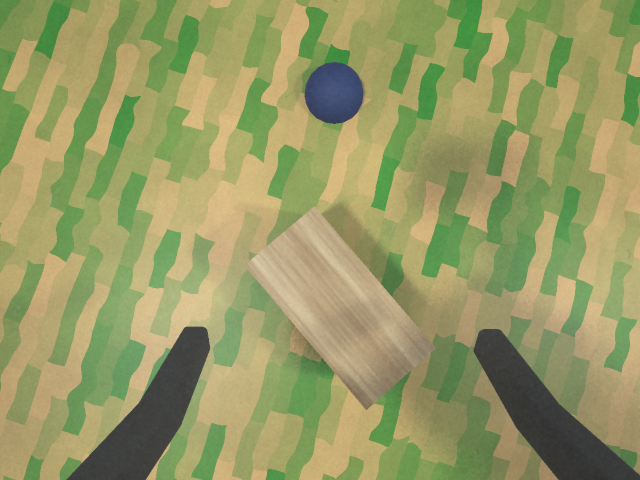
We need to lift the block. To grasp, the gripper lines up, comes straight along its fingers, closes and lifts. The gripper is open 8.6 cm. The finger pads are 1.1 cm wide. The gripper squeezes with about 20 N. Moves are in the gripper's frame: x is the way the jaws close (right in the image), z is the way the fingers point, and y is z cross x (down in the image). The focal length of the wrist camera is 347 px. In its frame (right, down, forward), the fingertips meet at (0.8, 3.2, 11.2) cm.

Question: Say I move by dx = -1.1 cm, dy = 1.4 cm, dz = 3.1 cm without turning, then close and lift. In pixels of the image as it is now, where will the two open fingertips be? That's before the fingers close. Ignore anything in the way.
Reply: (207, 312) and (413, 314)

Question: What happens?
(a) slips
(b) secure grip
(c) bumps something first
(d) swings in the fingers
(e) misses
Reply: c

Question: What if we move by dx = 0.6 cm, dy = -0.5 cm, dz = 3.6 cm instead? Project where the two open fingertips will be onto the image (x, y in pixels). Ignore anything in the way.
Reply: (246, 268) and (456, 270)

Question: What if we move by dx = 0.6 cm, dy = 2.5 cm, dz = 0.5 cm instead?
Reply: (237, 381) and (471, 383)
